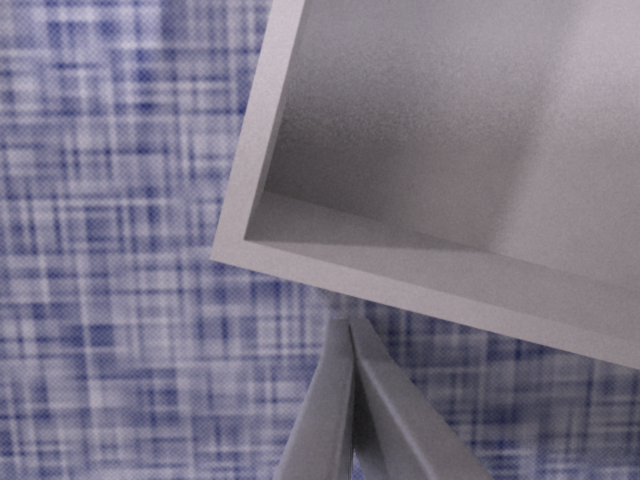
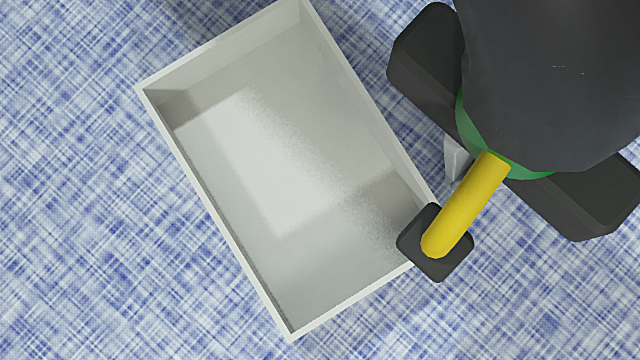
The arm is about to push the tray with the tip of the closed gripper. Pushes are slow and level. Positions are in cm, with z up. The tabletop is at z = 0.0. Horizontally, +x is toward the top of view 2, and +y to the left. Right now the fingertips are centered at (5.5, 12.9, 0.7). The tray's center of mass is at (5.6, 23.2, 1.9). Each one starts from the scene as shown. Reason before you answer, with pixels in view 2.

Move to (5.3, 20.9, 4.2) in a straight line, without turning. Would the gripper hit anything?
Path of the gripper's tip: (460, 173) to (334, 168)
Height above the table: 0.7 cm to 4.2 cm
After 2.1 cm, a finger hits the tray at (414, 166).
Answer: Yes

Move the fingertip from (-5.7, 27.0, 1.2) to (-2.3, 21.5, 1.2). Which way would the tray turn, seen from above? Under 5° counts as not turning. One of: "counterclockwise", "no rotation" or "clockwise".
Center of mass: (296, 169)
Path: (234, 355) to (324, 298)
Looking along the push, its line passes 7.6 cm right of the center of mass.
Pushing on the right turns it counterclockwise.
Answer: counterclockwise

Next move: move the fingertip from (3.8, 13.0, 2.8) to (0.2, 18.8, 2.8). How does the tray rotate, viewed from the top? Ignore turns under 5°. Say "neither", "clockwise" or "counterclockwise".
Center of mass: (296, 169)
Path: (465, 196) to (369, 256)
Looking along the push, its line passes 6.9 cm left of the center of mass.
Pushing on the left turns it clockwise.
Answer: clockwise

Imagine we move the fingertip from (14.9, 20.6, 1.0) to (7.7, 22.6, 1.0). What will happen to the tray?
Center of mass: (296, 169)
Path: (338, 27) to (306, 137)
The line of the push goes through the center of mass.
The fingertip meets that side 42° from head-on, so it slides along it, and the force ends up right of the center of mass.
That turns it counterclockwise.
Answer: It slides, and turns counterclockwise by about 15° (seen from above).

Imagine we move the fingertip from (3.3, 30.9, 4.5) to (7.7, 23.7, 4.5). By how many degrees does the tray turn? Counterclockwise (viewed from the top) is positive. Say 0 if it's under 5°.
Center of mass: (296, 169)
Path: (164, 201) to (286, 127)
Looking along the push, its line passes 2.1 cm left of the center of mass.
Pushing on the left turns it clockwise.
Answer: -25
